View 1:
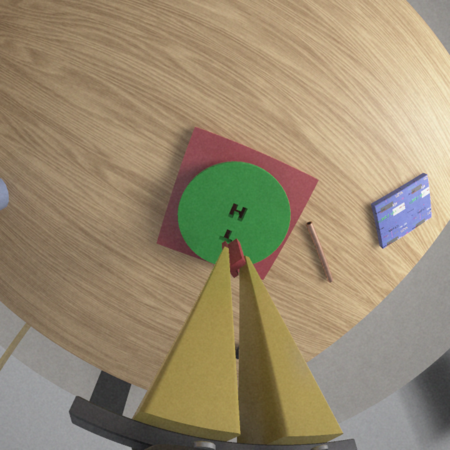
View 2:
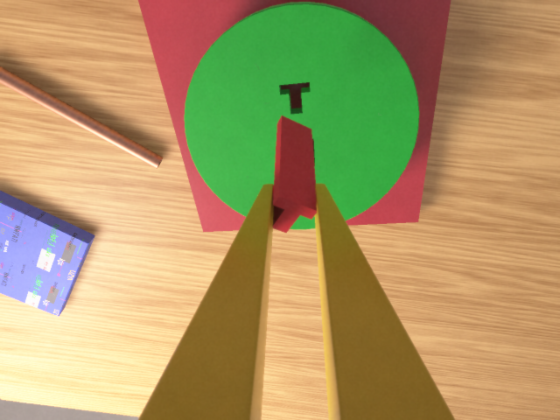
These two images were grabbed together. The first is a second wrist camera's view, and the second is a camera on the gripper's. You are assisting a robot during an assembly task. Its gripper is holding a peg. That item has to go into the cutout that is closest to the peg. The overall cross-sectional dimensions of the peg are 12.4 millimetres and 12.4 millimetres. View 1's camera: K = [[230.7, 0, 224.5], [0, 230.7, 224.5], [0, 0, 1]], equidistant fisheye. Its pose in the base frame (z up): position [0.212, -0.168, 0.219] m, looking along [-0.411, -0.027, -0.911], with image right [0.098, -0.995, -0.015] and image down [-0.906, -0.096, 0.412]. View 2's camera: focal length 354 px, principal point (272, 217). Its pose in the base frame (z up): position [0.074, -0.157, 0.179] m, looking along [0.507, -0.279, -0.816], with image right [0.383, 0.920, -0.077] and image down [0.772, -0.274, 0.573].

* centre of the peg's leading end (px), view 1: (232, 244)
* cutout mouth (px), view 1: (227, 235)
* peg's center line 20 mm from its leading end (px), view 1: (233, 253)
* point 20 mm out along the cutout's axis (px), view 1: (227, 246)
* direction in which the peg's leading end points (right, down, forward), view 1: [-0.04, -0.24, 0.97]
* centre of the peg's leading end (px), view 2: (289, 135)
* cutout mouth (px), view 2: (295, 99)
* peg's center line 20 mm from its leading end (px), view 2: (288, 167)
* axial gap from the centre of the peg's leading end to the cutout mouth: 0.0252 m
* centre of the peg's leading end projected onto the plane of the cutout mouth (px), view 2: (291, 113)
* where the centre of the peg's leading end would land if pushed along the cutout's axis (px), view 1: (231, 231)
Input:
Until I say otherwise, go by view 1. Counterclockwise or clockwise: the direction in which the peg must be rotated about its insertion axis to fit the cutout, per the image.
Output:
counterclockwise
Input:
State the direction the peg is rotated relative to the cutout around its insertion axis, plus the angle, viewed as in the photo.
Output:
clockwise, 33°
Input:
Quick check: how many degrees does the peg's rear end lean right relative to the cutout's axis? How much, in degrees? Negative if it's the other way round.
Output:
3
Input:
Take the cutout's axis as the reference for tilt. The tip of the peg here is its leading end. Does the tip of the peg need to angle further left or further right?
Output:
Further right
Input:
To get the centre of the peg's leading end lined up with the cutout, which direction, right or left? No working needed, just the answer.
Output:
left
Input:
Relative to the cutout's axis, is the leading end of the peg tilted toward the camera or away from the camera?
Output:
away
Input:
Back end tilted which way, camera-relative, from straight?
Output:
Toward the camera.
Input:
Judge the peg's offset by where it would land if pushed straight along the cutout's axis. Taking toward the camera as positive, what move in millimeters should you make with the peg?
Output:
-4.5 mm
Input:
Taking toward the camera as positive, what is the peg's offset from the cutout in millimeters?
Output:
4.5 mm
